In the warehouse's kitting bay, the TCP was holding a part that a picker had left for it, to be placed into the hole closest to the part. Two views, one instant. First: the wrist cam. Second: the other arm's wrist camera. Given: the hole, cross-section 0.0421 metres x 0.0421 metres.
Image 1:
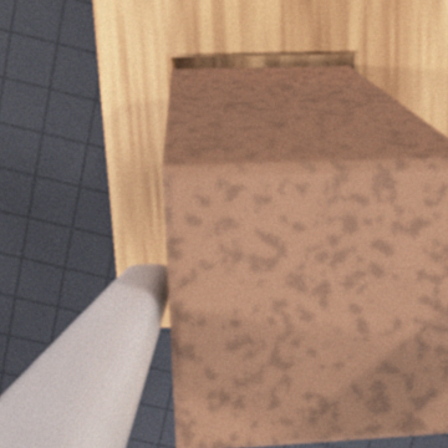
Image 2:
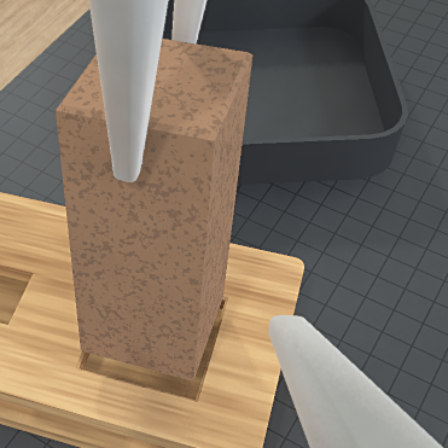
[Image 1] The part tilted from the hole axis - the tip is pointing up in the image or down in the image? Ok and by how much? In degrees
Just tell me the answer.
1° down
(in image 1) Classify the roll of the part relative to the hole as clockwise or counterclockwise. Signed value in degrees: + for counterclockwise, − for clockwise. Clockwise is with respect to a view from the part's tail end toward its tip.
-1
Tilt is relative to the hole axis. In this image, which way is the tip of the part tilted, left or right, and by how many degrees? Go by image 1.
Left, 8 degrees
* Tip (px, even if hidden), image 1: [262, 153]
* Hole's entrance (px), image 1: [265, 146]
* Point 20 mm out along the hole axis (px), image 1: [260, 167]
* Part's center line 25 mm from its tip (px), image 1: [272, 179]
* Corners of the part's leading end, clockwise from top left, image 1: [177, 73], [342, 70], [341, 227], [184, 233]
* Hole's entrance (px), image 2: [153, 332]
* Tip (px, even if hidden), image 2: [154, 324]
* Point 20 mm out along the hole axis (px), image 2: [152, 301]
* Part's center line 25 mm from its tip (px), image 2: [155, 275]
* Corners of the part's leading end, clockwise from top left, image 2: [122, 275], [219, 299], [190, 379], [85, 351]
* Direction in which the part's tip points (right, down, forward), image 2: [0.02, 0.67, 0.74]
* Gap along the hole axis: 6 mm
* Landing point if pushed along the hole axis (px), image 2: [154, 333]
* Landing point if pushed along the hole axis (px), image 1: [263, 147]
